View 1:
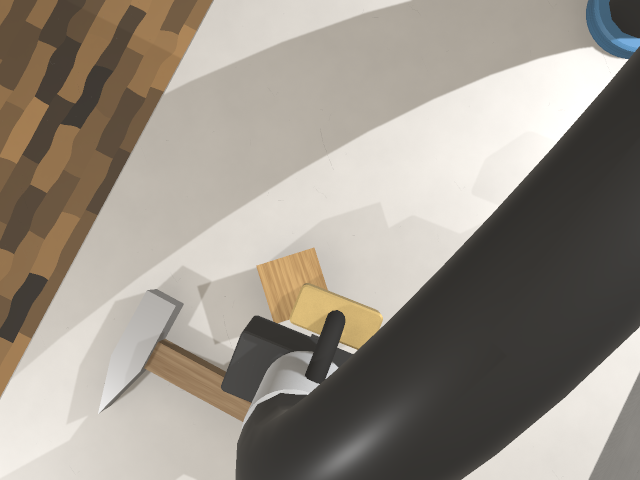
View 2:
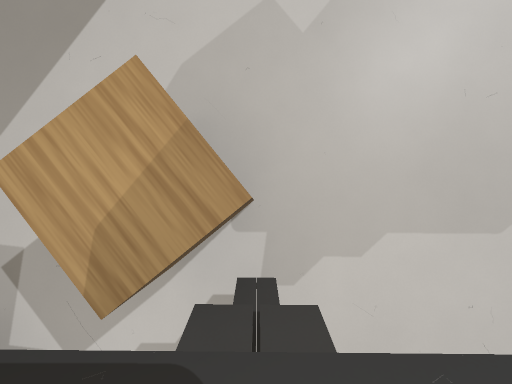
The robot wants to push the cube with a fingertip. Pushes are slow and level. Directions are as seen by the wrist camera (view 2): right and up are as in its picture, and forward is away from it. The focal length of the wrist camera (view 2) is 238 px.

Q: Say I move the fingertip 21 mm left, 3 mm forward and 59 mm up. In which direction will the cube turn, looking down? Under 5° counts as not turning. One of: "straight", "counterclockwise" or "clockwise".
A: counterclockwise

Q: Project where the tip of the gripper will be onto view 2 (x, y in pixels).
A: (209, 166)

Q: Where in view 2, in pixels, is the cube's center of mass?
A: (158, 189)

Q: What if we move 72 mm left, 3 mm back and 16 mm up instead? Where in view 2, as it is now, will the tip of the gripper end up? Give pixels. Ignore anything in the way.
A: (90, 266)
